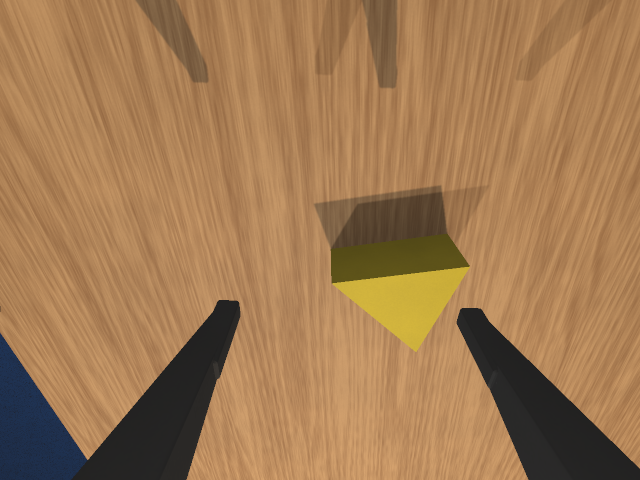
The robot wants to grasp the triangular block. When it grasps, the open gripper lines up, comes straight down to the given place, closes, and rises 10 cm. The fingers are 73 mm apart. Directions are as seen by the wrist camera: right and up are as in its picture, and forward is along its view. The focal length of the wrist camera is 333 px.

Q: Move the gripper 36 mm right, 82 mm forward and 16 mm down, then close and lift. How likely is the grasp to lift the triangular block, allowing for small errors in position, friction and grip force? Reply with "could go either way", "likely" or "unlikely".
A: could go either way

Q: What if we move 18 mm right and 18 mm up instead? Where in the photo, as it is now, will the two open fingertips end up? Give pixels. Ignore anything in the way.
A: [294, 253] and [511, 260]

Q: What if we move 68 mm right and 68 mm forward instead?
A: [395, 282] and [531, 286]
